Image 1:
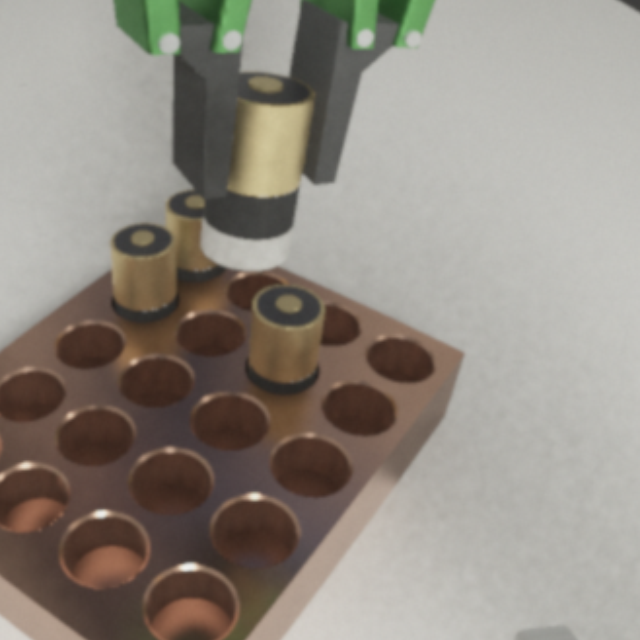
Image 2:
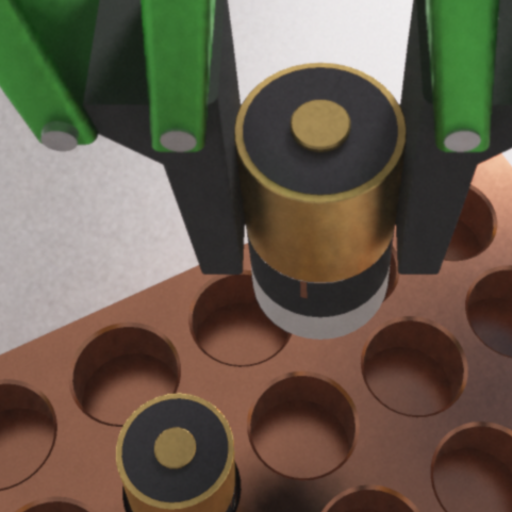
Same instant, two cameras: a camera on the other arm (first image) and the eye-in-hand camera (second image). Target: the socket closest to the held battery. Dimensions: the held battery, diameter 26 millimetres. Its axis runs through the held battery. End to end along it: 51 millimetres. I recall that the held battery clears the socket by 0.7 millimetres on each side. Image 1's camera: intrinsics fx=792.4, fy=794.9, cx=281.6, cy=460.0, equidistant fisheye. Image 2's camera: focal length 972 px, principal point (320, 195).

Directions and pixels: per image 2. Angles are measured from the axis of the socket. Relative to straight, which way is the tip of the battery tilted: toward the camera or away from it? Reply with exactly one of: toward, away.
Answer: away
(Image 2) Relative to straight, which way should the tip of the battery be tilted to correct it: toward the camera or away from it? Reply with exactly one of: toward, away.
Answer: toward
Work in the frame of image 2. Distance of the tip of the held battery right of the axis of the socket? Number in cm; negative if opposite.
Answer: -0.14
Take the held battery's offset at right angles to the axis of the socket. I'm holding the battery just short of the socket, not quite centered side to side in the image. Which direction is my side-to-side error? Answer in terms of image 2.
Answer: Leftward.
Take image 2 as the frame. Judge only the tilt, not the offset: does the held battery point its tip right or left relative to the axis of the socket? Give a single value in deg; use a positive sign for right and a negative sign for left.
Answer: 4
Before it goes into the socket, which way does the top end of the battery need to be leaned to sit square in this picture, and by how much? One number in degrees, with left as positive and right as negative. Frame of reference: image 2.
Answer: -4°
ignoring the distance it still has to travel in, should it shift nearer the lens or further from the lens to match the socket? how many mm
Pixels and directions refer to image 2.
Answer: nearer the lens, 2.5 mm
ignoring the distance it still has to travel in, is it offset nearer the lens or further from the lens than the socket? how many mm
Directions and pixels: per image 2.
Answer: further from the lens, 2.5 mm
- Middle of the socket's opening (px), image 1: (230, 420)
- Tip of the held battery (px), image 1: (245, 246)
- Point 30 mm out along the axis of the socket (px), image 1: (232, 358)
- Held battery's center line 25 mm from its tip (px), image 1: (254, 170)
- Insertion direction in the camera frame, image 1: [-0.08, 0.64, 0.76]
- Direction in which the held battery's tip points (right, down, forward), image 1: [-0.13, 0.68, 0.72]
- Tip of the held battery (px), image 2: (320, 277)
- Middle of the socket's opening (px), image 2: (303, 424)
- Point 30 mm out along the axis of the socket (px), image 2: (310, 380)
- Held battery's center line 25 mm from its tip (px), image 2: (320, 212)
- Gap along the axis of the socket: 7.64 cm
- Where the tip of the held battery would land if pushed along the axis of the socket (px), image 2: (299, 414)
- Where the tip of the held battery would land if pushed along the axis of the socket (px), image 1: (235, 424)
